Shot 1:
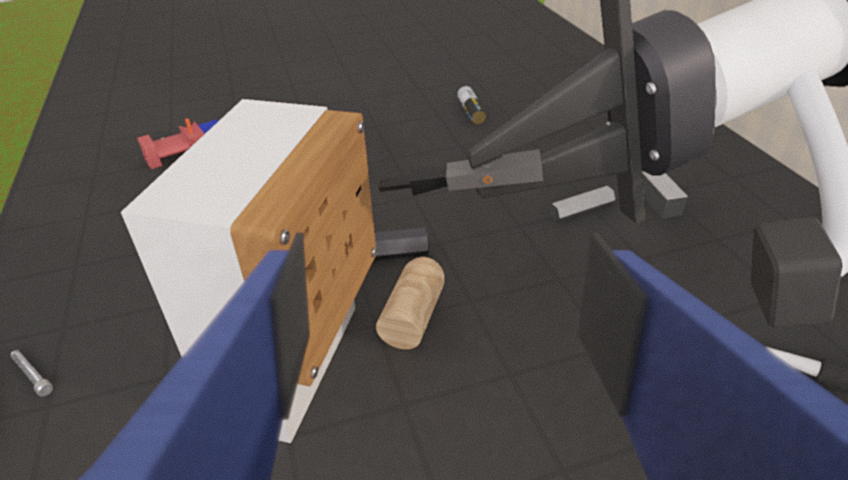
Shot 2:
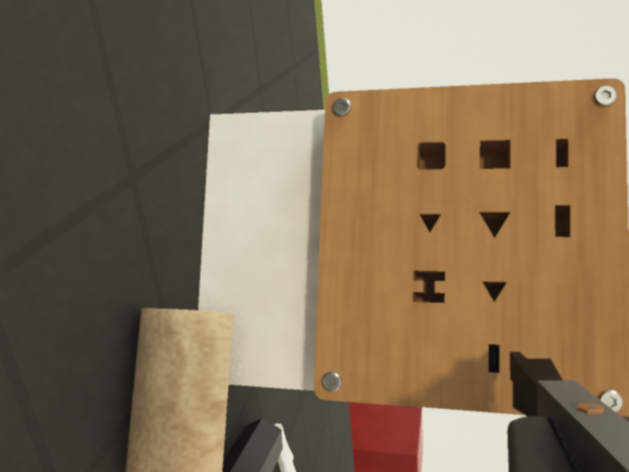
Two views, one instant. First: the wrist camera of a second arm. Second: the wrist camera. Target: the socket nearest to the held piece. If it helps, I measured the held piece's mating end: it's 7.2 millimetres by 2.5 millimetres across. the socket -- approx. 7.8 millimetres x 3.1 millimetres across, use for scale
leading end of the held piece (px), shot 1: (379, 185)
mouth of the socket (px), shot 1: (358, 191)
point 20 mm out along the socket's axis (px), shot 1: (398, 196)
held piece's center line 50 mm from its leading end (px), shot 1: (485, 171)
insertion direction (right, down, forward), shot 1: [-0.97, -0.13, 0.21]
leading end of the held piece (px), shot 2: (514, 364)
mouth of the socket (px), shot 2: (494, 358)
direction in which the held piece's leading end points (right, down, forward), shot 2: [0.07, -0.06, 1.00]
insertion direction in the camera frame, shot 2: [0.24, 0.12, 0.96]
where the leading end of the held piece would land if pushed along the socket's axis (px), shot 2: (510, 361)
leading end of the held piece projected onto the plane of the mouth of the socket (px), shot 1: (357, 182)
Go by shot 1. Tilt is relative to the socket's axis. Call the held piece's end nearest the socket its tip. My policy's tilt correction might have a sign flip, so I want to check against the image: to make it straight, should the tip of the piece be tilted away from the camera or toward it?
The tip should be tilted away from the camera.
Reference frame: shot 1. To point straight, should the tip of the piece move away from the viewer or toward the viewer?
away
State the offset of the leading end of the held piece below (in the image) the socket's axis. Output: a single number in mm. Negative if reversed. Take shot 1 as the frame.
-3.9
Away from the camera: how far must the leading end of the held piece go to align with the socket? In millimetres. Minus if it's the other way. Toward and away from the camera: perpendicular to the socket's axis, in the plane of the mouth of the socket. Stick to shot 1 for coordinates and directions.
2.2
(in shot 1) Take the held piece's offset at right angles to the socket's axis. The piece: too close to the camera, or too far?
Too close
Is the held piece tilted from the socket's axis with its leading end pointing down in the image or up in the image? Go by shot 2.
up
